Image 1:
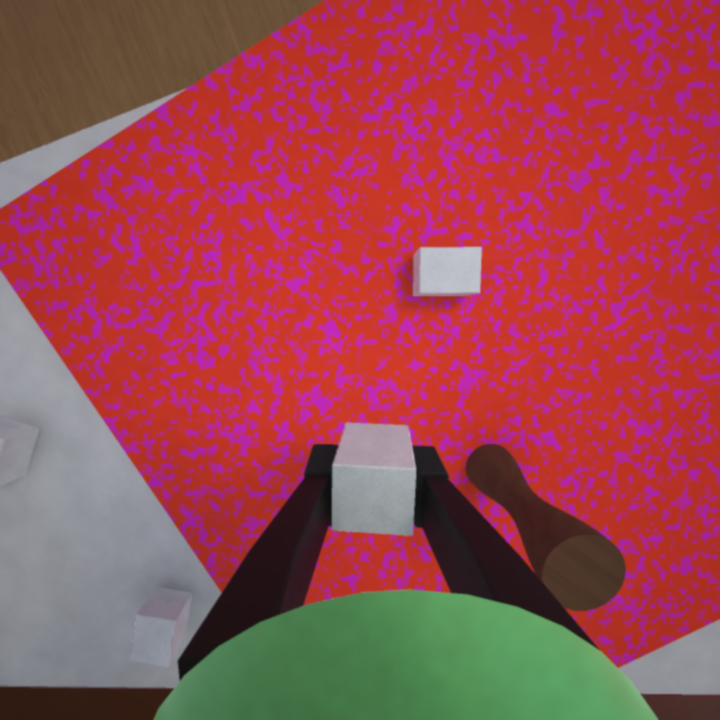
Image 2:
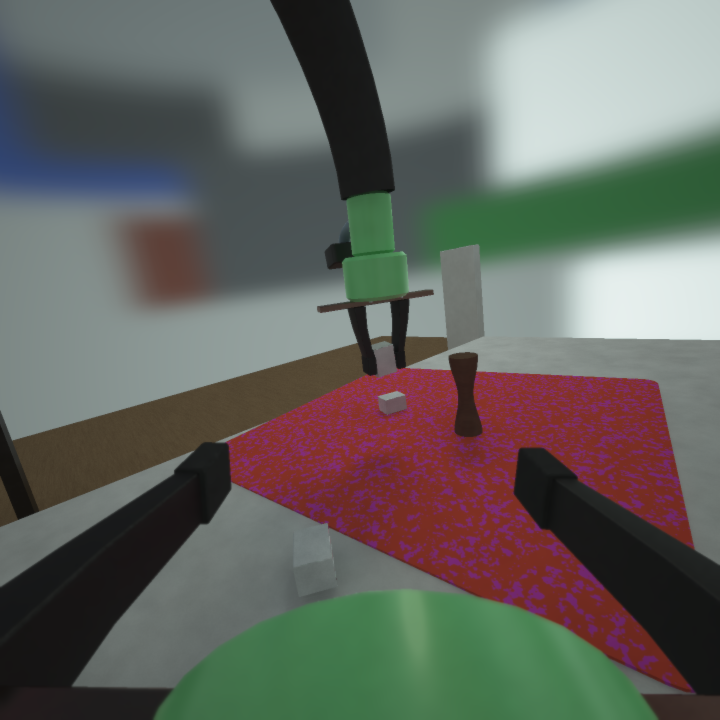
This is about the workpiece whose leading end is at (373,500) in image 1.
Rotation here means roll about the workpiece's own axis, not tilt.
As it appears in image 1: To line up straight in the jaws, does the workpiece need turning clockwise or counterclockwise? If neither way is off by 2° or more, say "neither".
counterclockwise
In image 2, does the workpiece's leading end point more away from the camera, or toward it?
toward
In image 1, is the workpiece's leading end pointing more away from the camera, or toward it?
away
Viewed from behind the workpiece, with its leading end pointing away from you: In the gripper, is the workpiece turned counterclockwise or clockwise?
clockwise
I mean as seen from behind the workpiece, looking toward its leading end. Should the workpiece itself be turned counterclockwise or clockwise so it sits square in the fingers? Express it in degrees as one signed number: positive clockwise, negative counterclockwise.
-4
